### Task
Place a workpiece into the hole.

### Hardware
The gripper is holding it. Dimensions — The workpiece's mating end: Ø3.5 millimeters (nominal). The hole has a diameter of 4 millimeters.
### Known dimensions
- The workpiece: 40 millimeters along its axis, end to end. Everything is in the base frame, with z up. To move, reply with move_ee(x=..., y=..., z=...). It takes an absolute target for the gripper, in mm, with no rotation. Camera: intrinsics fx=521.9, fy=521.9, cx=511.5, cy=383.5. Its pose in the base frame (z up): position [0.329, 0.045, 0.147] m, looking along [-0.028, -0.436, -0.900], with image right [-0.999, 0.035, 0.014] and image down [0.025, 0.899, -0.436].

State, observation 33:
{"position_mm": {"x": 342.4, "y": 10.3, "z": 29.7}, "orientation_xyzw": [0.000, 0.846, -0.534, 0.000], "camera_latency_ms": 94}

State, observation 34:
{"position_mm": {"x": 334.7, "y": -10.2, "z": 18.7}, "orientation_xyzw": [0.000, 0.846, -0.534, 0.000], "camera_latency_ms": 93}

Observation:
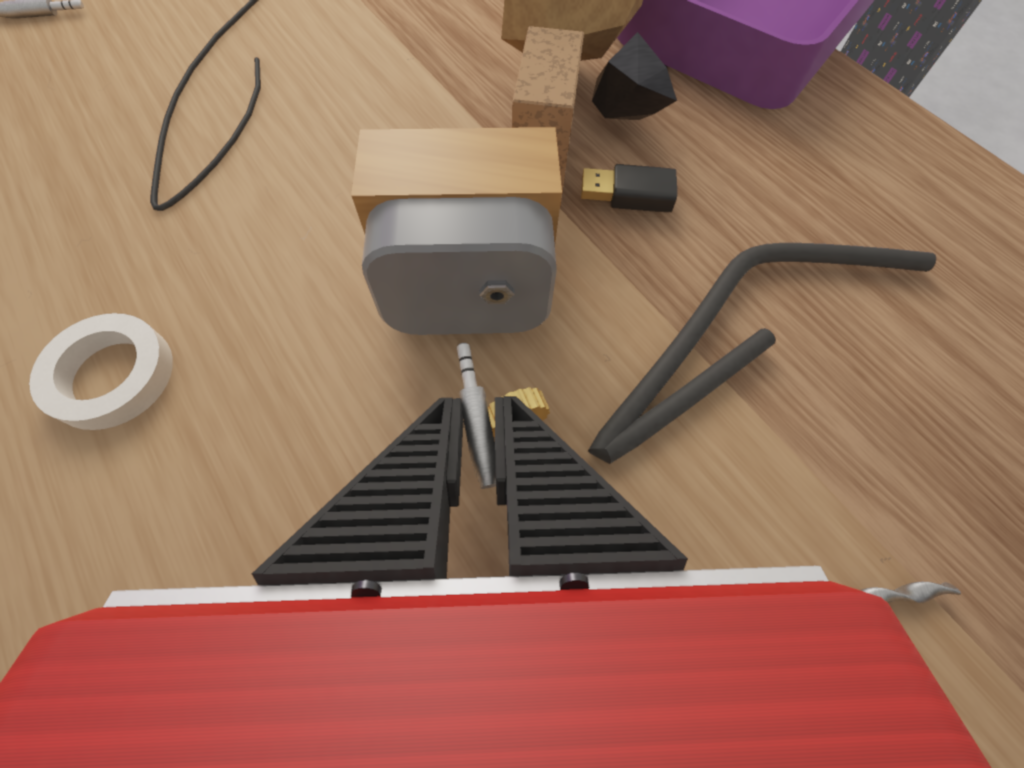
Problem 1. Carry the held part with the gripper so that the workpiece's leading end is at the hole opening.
move_ee(x=324.9, y=-23.6, z=22.5)

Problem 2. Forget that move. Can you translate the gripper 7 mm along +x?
move_ee(x=341.7, y=-10.2, z=18.7)
